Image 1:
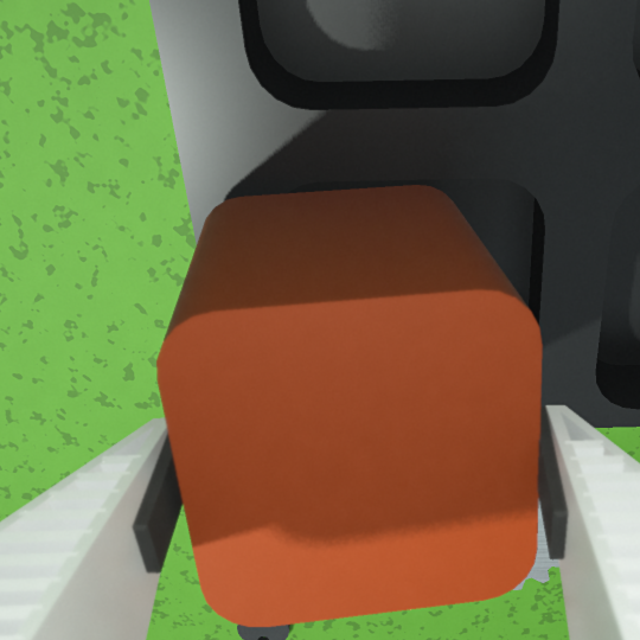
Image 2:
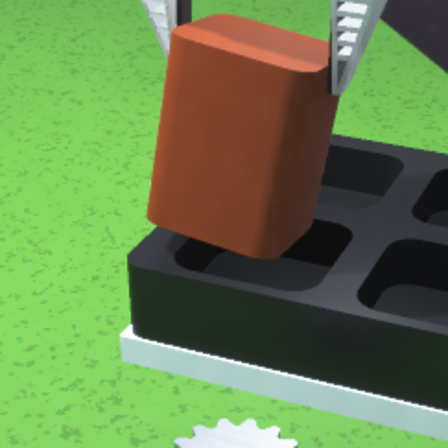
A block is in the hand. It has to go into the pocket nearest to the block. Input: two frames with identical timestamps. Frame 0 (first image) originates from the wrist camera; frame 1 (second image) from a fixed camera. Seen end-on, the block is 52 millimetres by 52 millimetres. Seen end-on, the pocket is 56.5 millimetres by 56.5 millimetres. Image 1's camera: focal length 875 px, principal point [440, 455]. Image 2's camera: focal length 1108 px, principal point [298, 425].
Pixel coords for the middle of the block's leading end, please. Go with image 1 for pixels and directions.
[341, 316]

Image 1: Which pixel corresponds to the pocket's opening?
[410, 307]

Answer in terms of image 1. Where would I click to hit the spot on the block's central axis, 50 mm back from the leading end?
[356, 422]

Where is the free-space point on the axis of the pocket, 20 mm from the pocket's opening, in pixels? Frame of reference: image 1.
[410, 355]

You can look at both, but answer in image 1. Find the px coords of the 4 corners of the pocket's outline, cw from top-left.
[263, 183], [548, 177], [533, 411], [295, 417]

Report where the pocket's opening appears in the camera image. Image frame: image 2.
[265, 245]

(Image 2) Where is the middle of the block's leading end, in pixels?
[231, 220]

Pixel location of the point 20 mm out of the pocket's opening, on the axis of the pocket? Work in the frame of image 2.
[266, 196]

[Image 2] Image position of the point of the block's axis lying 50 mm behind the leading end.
[255, 88]

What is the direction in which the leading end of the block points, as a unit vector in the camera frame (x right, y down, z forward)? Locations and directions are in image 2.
[-0.20, 0.83, 0.52]

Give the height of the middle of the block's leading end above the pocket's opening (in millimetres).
6 mm

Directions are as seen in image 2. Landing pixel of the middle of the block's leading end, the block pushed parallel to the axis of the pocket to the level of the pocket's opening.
[231, 236]

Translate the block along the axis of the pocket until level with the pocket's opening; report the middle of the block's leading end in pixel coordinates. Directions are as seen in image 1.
[343, 302]

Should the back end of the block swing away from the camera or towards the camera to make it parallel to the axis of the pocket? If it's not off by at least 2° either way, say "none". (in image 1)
Away

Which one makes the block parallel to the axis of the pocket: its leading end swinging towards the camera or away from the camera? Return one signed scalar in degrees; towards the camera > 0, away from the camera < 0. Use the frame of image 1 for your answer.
9

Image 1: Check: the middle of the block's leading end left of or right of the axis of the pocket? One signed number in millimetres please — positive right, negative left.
-15

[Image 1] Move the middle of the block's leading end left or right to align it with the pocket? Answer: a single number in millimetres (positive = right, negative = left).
15

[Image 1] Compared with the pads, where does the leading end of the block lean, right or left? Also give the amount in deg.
Left, 7°

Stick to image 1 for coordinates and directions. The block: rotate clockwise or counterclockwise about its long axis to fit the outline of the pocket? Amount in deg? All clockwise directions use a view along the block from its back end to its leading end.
Clockwise, 1°

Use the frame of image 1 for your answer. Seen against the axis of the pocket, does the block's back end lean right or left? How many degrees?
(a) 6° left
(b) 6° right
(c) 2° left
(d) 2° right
b

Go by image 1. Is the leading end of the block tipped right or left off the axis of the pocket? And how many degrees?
Left, 6°

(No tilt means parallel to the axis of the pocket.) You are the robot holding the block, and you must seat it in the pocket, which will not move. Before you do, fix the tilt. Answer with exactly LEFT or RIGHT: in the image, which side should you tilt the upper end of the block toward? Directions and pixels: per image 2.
LEFT
